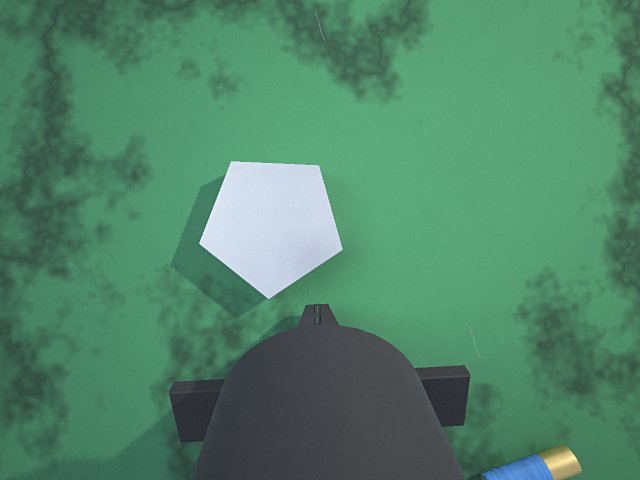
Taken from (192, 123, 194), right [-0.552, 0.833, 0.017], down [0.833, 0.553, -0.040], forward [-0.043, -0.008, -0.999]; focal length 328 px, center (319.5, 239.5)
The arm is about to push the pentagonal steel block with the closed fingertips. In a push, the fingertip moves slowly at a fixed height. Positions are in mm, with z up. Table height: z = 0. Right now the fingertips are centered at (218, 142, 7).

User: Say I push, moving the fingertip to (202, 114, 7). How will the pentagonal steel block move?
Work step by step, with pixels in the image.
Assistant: The push goes from (317, 310) to (292, 259).
In the image, it goes mostly up.
The center of mass is at (273, 224).
The push's line passes through the center of mass.
Pushing up, through the center of mass, slides it with almost no turn.
Answer: It slides along with almost no turn.

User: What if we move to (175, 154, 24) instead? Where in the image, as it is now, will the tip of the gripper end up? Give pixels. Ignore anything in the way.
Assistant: (383, 258)

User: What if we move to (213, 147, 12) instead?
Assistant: (330, 309)

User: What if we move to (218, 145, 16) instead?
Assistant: (322, 316)

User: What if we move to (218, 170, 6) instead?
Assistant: (358, 337)

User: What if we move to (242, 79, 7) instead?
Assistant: (201, 283)
